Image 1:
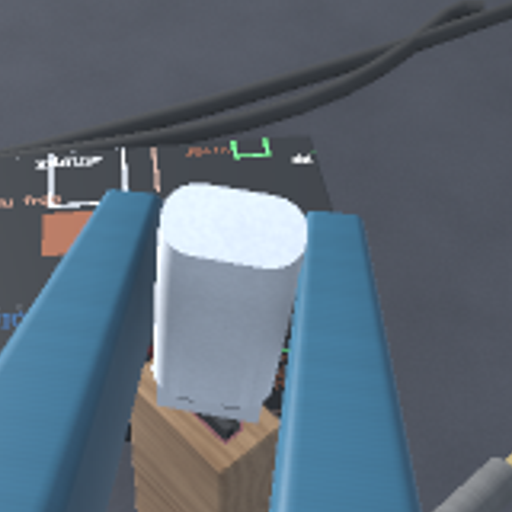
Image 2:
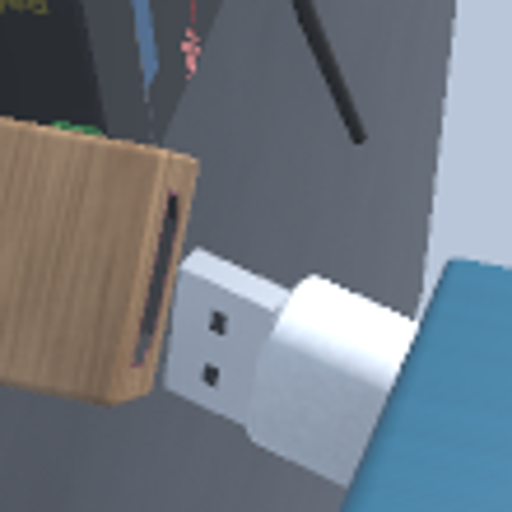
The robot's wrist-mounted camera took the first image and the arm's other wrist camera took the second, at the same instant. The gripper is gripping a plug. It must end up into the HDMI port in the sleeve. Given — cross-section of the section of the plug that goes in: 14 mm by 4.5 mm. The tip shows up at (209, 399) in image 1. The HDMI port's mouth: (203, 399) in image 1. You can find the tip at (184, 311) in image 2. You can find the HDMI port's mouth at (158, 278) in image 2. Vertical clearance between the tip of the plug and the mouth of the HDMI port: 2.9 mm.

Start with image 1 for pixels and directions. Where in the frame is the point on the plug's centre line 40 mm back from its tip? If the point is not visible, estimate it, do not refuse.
(231, 245)
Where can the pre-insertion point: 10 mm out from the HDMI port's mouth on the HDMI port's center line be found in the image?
(203, 352)
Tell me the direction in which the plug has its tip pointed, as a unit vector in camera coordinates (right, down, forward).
[-0.07, 0.66, 0.75]
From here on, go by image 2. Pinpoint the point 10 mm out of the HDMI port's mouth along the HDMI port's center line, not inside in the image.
(274, 301)
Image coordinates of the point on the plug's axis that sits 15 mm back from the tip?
(343, 387)
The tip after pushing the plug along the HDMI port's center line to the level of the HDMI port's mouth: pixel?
(150, 305)
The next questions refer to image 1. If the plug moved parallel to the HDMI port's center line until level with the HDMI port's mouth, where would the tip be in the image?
(209, 412)
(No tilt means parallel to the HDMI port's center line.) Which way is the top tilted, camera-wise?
Toward the camera.
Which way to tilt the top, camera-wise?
Away from the camera.
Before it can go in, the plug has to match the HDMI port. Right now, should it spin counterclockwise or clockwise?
clockwise
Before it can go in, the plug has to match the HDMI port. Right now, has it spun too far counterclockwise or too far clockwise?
counterclockwise
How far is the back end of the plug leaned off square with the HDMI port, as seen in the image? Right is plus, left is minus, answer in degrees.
3°
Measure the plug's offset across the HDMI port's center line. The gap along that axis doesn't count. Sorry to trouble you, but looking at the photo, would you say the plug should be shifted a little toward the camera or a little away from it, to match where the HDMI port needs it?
away
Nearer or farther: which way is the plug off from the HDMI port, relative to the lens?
Nearer
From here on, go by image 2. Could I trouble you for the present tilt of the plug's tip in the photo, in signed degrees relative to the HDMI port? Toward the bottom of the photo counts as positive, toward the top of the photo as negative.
-13°
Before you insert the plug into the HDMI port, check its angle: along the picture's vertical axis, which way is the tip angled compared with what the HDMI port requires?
Up
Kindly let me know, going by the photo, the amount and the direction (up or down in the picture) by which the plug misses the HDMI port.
Down, 2.3 mm
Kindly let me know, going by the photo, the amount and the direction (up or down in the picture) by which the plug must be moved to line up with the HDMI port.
Up, 2.3 mm
